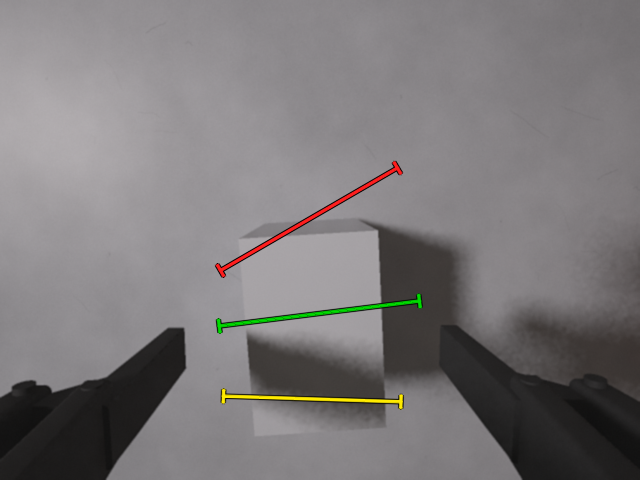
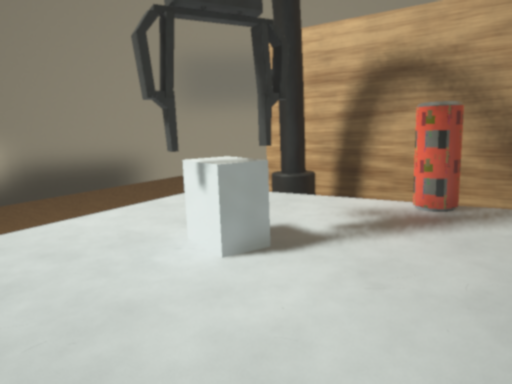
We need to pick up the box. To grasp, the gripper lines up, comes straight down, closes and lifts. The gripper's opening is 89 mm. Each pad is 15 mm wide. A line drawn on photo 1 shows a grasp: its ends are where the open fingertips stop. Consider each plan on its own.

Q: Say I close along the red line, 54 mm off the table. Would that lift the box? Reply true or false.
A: false

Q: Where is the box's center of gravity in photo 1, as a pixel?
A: (314, 306)

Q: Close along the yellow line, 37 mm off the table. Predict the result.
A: It slips out as the fingers close.
